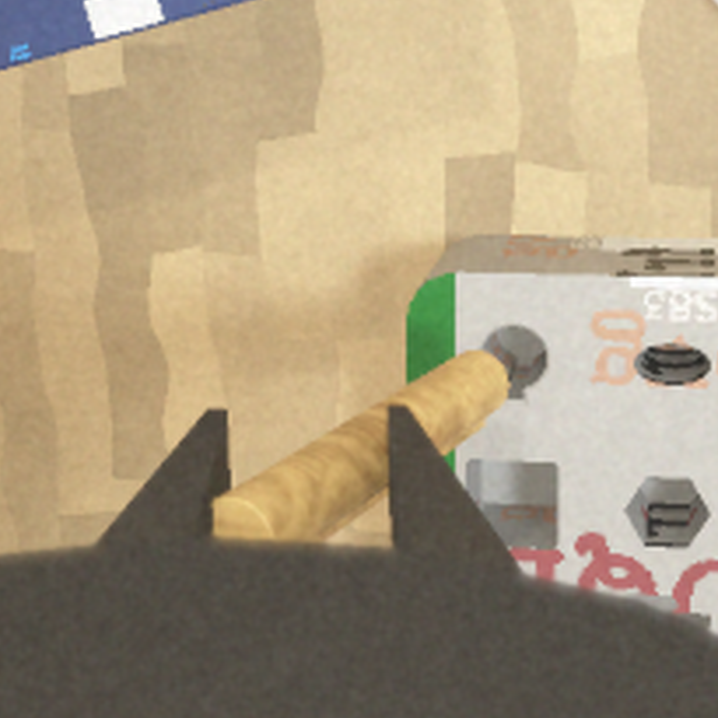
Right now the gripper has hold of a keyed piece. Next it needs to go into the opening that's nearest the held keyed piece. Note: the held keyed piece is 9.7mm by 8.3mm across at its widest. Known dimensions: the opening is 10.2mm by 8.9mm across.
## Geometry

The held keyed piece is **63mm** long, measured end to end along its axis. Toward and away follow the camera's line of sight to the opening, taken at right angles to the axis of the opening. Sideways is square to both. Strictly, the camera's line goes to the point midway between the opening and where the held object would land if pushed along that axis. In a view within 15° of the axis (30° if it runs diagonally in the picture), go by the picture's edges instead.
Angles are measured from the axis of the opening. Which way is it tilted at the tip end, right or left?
right
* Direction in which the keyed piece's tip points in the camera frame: [0.44, -0.24, 0.87]
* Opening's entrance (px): [513, 359]
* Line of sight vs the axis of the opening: 17 degrees
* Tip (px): [478, 382]
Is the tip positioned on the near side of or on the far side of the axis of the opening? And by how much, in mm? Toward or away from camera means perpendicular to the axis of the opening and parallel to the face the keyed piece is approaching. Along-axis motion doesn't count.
1 mm to the near side
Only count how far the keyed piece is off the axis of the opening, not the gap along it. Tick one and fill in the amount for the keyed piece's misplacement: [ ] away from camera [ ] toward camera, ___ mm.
Toward camera, 1 mm
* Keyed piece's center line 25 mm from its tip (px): [397, 434]
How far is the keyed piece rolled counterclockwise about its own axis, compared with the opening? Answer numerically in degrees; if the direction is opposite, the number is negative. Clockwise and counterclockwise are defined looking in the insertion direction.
0
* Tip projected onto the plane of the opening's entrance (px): [496, 342]
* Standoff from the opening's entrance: 19 mm
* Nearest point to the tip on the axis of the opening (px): [496, 399]
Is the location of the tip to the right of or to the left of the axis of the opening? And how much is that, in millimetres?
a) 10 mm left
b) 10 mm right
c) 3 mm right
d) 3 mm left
d
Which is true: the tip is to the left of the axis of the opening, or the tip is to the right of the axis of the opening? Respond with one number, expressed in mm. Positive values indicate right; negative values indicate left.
-3
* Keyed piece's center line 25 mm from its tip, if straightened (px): [449, 445]
